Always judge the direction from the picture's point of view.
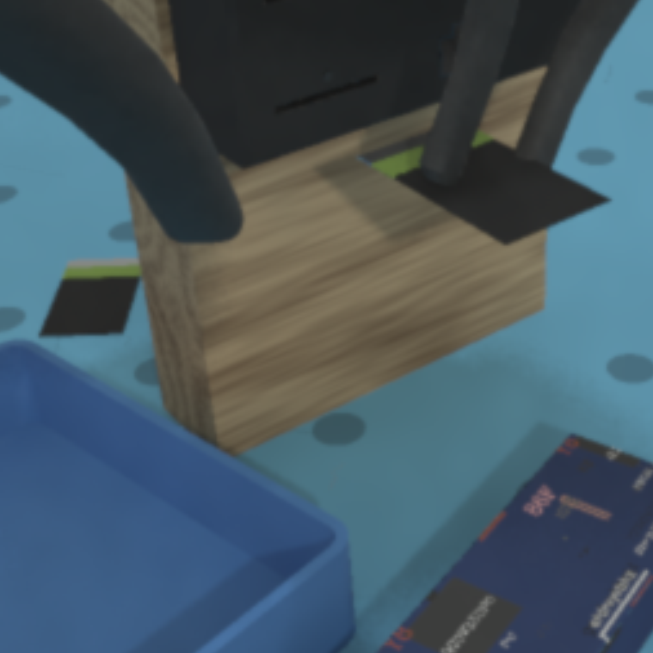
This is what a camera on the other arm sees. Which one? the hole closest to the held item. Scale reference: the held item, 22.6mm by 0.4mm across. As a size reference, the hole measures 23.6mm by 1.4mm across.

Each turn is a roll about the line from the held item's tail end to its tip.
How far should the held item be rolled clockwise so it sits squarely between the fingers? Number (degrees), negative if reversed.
28
